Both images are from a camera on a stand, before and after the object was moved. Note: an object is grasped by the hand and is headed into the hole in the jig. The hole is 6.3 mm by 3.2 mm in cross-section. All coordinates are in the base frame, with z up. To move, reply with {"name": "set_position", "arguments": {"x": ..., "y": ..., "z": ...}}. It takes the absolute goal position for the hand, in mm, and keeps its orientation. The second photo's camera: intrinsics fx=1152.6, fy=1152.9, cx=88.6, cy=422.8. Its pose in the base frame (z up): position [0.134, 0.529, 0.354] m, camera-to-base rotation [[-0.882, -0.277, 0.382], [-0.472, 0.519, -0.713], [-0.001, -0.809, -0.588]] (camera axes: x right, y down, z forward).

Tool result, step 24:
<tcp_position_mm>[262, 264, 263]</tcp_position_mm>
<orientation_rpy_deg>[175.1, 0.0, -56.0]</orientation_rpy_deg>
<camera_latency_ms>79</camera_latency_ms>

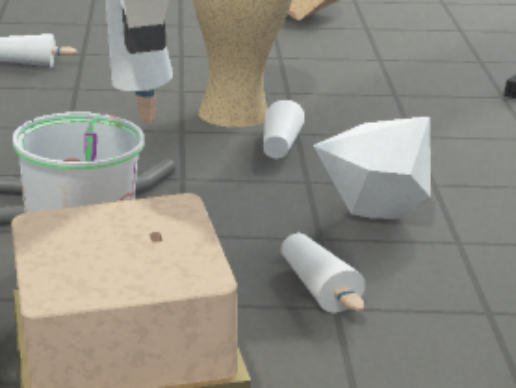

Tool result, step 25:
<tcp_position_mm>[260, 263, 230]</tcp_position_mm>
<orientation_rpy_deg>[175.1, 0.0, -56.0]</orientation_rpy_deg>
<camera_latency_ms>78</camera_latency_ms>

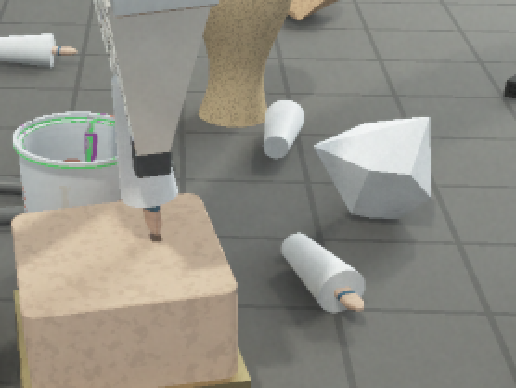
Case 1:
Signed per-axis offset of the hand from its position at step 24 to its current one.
[-2, -1, -33]
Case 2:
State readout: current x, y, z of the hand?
[260, 263, 230]
